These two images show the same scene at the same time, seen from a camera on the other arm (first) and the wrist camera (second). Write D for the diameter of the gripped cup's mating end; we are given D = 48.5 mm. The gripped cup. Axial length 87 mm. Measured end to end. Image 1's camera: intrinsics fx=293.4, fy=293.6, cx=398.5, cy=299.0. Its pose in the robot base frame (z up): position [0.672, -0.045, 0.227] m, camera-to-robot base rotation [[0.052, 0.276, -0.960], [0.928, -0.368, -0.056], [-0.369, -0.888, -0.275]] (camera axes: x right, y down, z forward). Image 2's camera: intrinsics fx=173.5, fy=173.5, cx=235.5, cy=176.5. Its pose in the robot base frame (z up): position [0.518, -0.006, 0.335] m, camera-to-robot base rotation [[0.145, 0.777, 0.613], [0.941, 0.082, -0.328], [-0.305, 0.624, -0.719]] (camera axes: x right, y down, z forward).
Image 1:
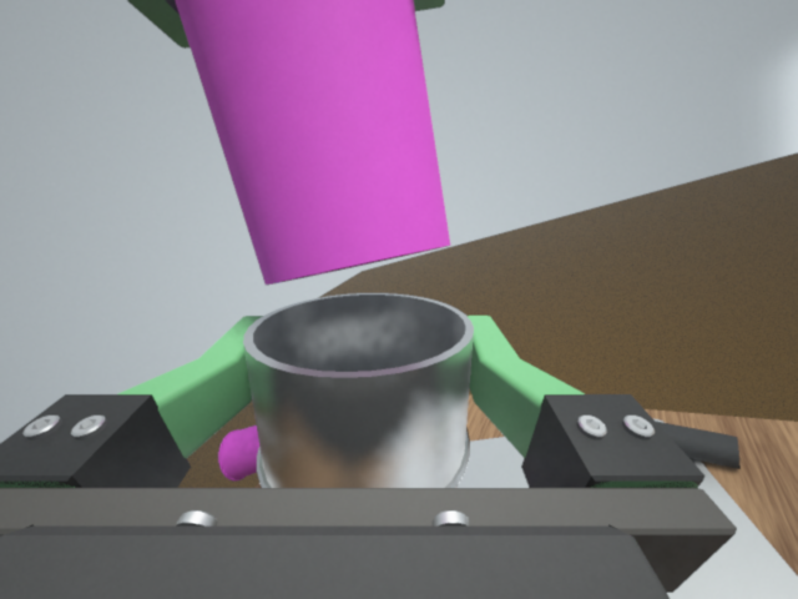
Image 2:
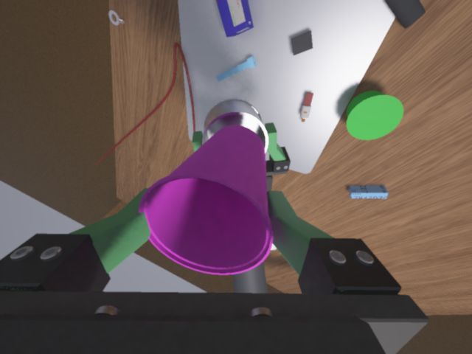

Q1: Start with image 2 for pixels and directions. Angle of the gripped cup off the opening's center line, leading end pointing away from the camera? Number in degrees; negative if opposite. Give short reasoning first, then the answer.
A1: Leading end at (236, 153)
50 mm back along its center line: (223, 186)
If it were straight, that would be at (241, 194)
The difference has a component of 9.0 px nearer to the camera
At about 1.22 px/mm, that's 9.0 / 1.22 = 7.4 mm
Its rear end leans asin(7.4 / 50) = 9° that way, so its leading end points further from the camera
Final answer: +9
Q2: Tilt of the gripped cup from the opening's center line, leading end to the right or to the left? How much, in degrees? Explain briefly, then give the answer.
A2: Leading end at (236, 153)
50 mm back along its center line: (223, 186)
If it were straight, that would be at (241, 194)
The difference has a component of 16.9 px to the left
At about 1.63 px/mm, that's 16.9 / 1.63 = 10.4 mm
Its rear end leans asin(10.4 / 50) = 12° that way, so its leading end points to the right
Final answer: 12° right
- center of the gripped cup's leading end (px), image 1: (360, 265)
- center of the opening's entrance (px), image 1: (363, 320)
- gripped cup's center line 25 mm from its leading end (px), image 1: (339, 169)
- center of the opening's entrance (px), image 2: (235, 145)
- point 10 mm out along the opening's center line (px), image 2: (236, 150)
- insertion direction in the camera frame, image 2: [-0.06, -0.61, 0.79]
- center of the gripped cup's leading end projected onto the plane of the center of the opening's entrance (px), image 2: (235, 145)
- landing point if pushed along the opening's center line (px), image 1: (362, 320)
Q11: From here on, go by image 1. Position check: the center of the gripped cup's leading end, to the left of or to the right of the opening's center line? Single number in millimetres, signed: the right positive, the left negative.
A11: -0.2
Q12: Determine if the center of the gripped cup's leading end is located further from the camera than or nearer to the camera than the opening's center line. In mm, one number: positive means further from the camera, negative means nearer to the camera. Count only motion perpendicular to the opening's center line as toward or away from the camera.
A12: +0.4
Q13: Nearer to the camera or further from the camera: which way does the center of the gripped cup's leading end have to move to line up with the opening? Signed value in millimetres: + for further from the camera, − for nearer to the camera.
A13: -0.4
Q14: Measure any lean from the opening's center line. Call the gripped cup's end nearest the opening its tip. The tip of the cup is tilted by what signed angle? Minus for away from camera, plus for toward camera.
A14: +10°
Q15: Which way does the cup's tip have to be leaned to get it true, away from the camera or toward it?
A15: Away
